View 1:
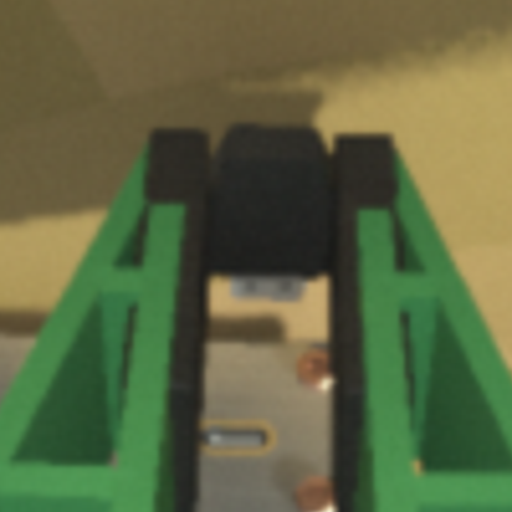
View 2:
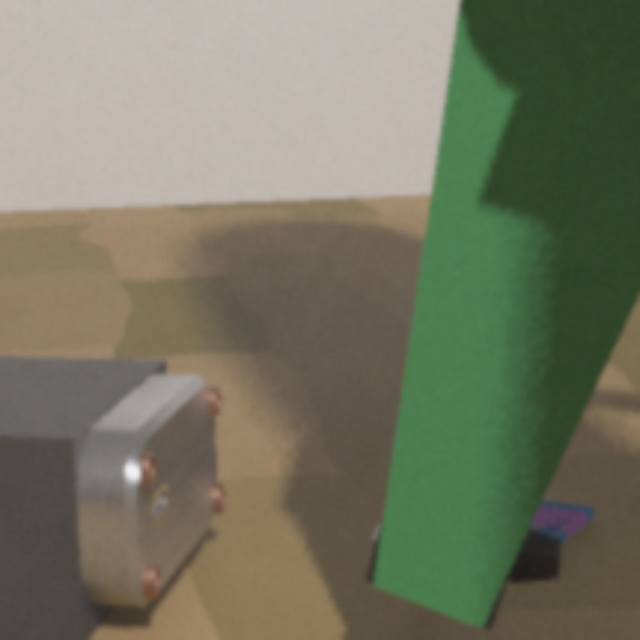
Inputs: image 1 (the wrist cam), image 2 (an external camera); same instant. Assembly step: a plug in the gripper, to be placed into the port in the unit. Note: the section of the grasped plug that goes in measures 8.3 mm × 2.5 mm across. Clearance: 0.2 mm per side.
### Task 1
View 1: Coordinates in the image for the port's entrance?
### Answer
[234, 437]
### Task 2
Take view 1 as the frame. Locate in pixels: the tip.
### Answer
[267, 291]
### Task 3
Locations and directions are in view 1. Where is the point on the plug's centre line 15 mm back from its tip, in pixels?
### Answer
[270, 216]
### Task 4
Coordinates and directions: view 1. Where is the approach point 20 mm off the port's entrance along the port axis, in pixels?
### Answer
[232, 371]
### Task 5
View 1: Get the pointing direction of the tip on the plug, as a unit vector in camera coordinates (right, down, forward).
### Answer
[-0.04, 0.63, 0.77]
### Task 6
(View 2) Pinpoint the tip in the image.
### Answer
[374, 538]
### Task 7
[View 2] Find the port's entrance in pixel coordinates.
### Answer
[160, 504]
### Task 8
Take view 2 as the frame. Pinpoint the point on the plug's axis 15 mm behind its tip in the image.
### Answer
[472, 549]
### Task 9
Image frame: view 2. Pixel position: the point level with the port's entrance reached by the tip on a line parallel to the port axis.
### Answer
[155, 525]
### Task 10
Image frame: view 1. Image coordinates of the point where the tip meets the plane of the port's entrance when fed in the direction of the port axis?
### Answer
[265, 419]
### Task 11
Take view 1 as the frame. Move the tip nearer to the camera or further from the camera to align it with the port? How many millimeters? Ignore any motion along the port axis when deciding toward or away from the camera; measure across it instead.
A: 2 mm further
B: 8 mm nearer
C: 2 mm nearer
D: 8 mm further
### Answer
C
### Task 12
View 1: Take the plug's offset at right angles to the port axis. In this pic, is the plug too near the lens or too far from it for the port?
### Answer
Too far
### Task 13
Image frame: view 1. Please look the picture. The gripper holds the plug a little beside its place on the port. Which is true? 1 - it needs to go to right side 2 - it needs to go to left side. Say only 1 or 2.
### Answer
2
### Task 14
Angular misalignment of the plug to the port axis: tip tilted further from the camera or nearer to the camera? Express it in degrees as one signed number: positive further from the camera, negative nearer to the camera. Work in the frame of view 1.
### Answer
-3
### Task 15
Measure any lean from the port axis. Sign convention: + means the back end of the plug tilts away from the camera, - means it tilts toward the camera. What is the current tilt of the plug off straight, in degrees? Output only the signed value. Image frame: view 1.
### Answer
+3
